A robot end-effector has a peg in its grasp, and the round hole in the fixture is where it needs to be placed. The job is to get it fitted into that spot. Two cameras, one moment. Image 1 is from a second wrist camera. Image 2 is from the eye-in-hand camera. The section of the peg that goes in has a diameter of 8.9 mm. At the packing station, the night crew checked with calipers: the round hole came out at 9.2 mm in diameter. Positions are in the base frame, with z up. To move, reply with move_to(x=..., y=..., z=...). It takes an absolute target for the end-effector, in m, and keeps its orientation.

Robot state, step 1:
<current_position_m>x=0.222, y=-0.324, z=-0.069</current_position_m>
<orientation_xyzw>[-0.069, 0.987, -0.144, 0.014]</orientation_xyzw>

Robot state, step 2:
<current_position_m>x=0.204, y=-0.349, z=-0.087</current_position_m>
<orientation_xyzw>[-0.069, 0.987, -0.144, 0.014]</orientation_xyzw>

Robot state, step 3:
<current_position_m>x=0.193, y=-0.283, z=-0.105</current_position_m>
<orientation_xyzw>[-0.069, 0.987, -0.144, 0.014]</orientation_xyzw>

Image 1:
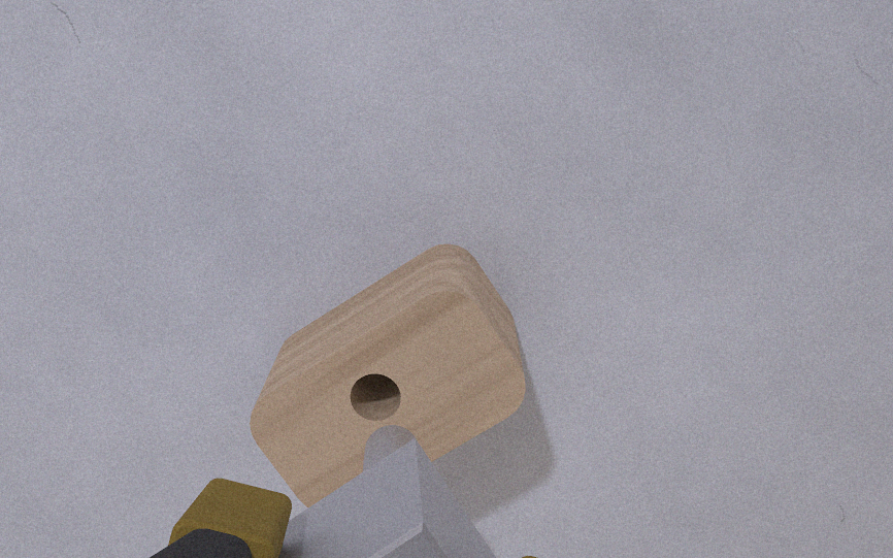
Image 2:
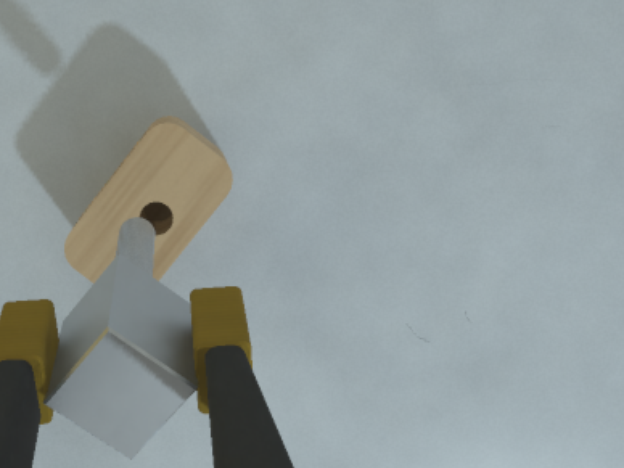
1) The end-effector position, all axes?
x=0.193, y=-0.283, z=-0.105
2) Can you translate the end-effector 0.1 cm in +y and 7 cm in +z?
move_to(x=0.193, y=-0.282, z=-0.035)
